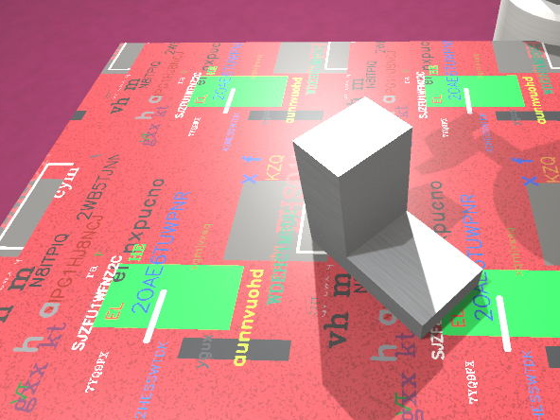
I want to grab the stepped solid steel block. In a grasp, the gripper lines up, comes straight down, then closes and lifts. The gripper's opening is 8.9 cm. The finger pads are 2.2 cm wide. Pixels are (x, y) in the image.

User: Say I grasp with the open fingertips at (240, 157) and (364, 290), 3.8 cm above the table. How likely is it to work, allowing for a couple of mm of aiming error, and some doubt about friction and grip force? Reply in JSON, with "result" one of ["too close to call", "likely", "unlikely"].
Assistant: {"result": "unlikely"}
